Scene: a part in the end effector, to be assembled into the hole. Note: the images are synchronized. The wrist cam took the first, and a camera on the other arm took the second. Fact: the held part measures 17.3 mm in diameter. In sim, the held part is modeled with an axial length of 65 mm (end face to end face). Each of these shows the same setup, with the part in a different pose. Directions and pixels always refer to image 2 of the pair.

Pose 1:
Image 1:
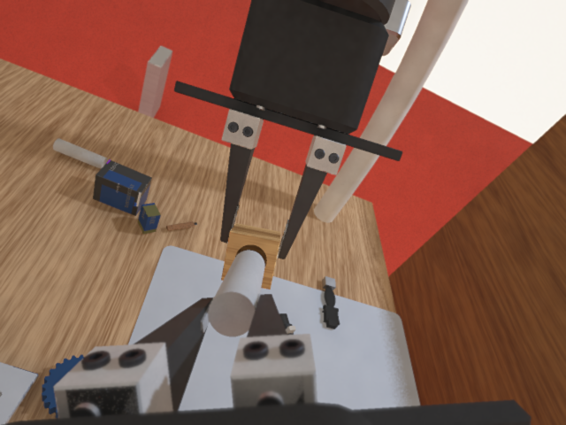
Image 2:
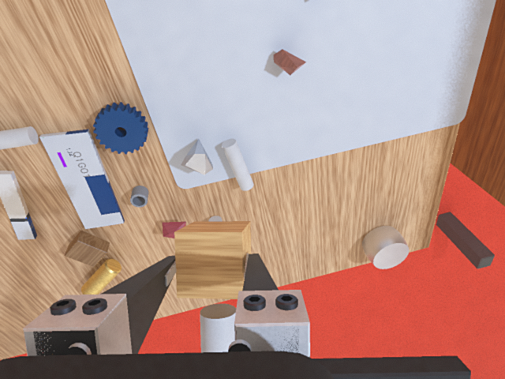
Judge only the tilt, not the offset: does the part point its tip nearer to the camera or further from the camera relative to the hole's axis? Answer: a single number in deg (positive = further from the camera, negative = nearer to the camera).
0.0

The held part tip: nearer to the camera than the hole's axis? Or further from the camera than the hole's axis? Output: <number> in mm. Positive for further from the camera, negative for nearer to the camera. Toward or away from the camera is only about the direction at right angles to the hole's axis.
0.0

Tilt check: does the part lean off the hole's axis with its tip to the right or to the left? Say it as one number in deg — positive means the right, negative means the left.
0.0

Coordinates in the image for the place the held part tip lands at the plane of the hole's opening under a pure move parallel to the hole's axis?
[217, 287]

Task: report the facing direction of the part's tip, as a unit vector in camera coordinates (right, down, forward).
[-0.02, -1.00, -0.07]

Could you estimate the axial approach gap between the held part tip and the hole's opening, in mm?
11.4

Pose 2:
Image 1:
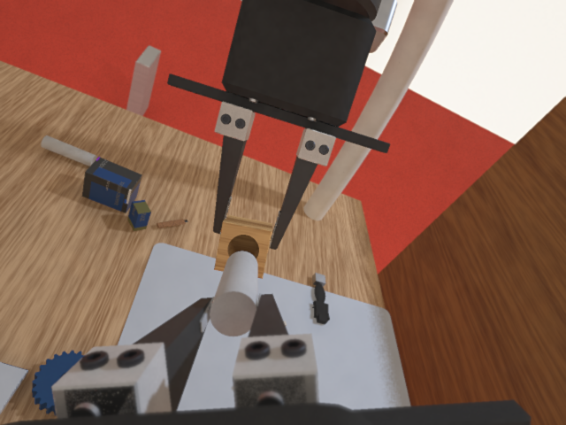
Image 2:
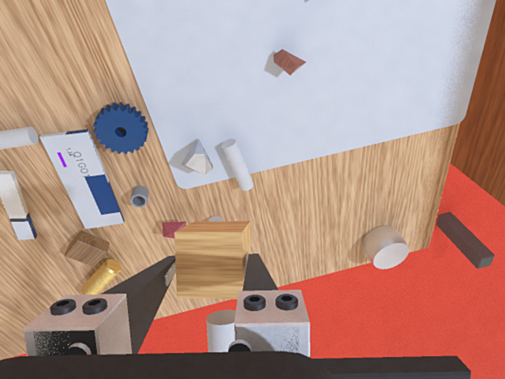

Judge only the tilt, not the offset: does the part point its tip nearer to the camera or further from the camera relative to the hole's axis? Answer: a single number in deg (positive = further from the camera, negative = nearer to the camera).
1.2

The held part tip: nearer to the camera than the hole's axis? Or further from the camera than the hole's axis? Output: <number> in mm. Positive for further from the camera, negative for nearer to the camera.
4.6

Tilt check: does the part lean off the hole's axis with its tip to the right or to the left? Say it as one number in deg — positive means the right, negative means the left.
-1.9

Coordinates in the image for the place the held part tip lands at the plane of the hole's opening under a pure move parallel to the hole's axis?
[223, 283]

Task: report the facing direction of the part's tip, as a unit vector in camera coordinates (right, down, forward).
[-0.05, -1.00, -0.05]

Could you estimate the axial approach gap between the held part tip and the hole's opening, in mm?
16.8

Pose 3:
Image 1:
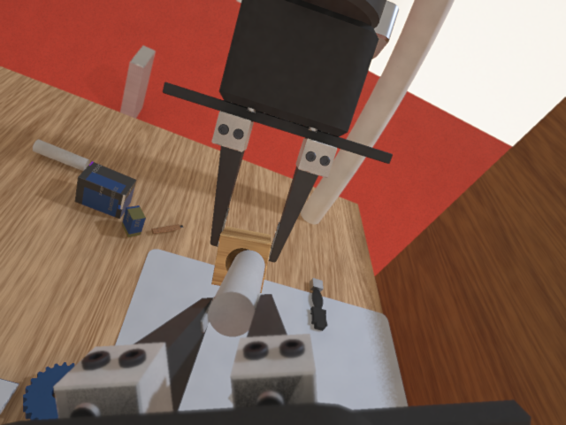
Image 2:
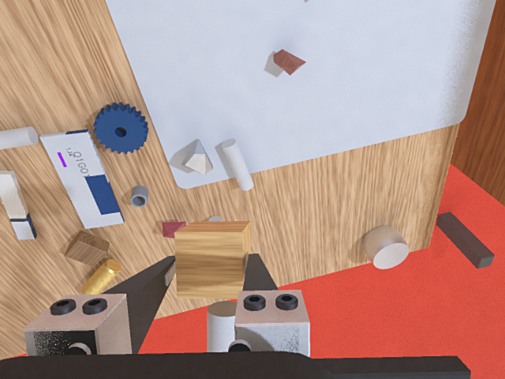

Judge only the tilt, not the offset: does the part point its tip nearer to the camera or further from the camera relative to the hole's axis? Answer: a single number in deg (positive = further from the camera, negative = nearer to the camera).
-1.2

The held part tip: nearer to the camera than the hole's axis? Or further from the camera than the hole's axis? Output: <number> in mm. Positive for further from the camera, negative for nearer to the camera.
-3.1

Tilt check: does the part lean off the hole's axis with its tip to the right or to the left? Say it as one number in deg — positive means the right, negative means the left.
2.1

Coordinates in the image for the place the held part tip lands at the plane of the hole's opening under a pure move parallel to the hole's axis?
[225, 289]

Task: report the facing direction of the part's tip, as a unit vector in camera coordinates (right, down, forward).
[0.02, -1.00, -0.08]

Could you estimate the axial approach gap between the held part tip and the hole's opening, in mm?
9.2

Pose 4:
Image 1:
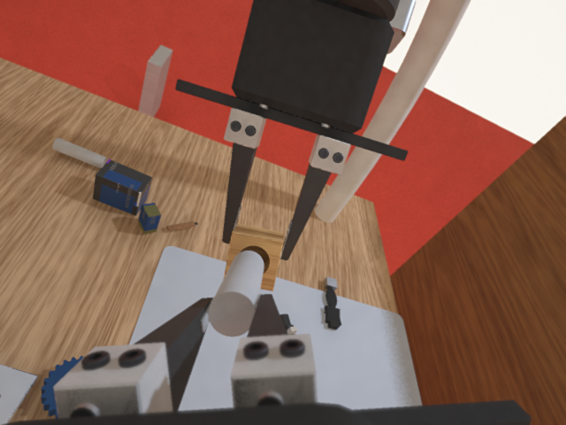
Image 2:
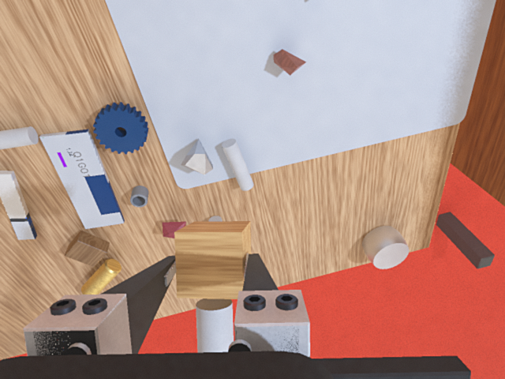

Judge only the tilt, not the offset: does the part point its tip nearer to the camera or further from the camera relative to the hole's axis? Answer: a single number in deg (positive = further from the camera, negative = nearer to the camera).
0.4

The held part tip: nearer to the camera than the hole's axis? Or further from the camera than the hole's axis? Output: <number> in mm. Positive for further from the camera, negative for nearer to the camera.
1.2

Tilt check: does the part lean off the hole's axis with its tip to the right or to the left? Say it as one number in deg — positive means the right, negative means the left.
-0.3

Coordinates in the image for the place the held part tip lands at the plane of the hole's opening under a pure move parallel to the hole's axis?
[213, 286]

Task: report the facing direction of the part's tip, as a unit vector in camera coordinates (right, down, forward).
[-0.02, -1.00, -0.06]

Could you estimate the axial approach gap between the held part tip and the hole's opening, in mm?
8.0

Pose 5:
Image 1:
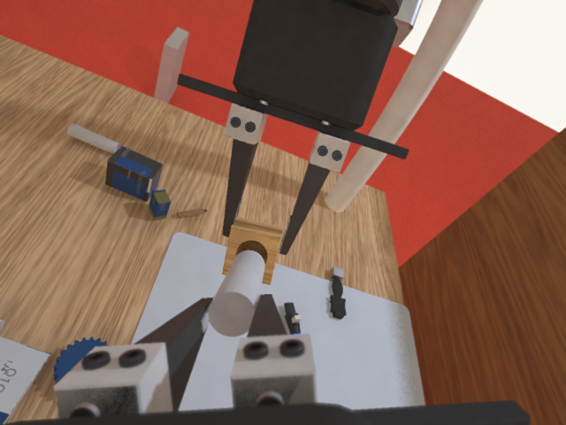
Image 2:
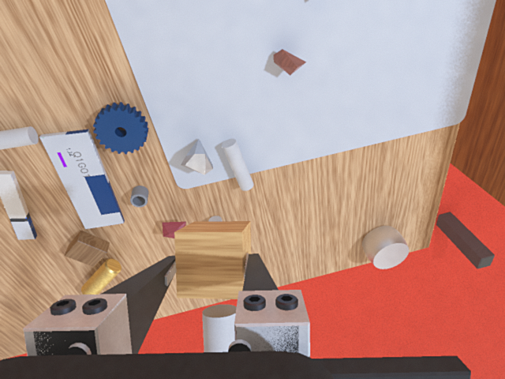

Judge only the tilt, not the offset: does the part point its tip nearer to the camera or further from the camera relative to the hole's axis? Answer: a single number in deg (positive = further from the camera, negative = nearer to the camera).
3.3

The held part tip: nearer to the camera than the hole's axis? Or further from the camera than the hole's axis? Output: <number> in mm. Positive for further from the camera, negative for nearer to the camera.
1.7

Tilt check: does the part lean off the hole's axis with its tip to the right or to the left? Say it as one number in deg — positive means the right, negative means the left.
-1.2

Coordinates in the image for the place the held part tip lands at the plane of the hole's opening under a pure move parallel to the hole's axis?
[219, 285]

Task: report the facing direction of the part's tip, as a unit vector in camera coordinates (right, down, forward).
[-0.05, -1.00, -0.01]

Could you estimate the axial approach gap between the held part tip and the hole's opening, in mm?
12.2
